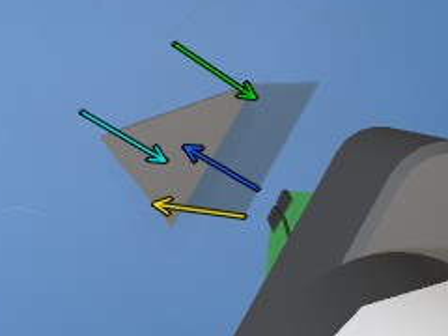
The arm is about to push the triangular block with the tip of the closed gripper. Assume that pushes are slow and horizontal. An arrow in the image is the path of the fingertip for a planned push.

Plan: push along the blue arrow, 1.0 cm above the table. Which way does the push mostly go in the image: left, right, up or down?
left

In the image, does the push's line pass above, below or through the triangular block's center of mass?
Through it

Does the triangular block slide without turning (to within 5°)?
Yes
